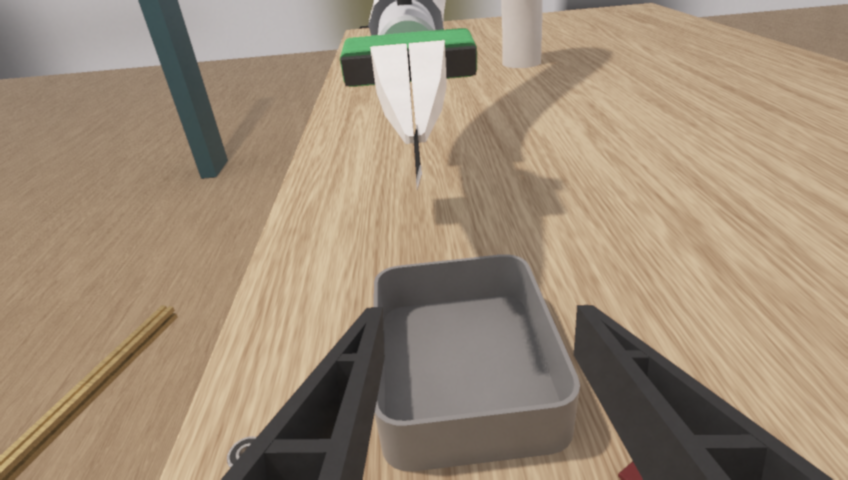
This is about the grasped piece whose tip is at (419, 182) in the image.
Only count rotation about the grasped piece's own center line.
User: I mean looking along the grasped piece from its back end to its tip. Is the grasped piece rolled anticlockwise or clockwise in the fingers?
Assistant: anticlockwise
